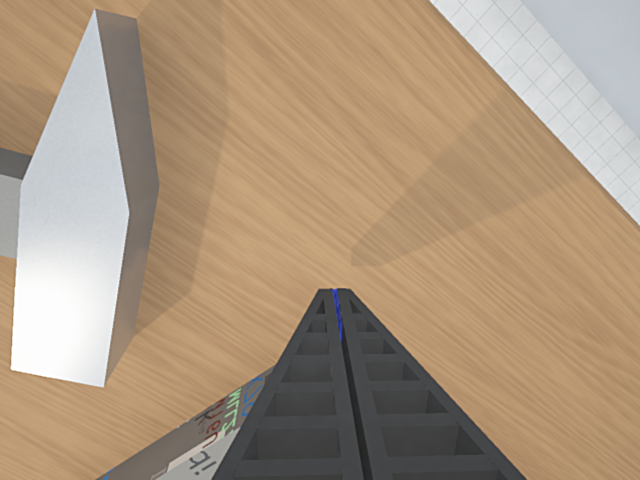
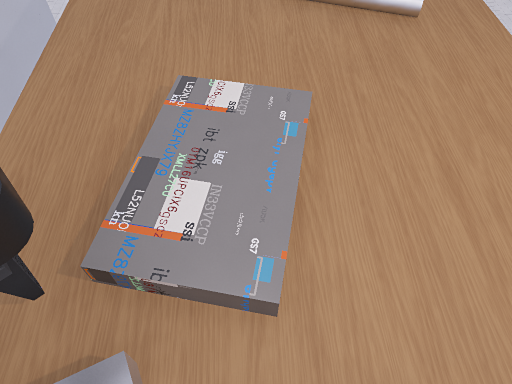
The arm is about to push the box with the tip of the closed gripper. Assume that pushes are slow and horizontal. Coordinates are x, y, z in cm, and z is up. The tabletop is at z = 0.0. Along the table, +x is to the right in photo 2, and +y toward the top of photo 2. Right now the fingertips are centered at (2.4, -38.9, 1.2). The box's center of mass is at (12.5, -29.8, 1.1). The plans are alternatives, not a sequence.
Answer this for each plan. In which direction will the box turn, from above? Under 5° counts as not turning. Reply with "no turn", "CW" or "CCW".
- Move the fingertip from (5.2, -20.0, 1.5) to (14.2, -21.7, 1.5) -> CW
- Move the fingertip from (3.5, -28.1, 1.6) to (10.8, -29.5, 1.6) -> no turn
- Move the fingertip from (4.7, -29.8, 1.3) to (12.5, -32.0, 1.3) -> CCW
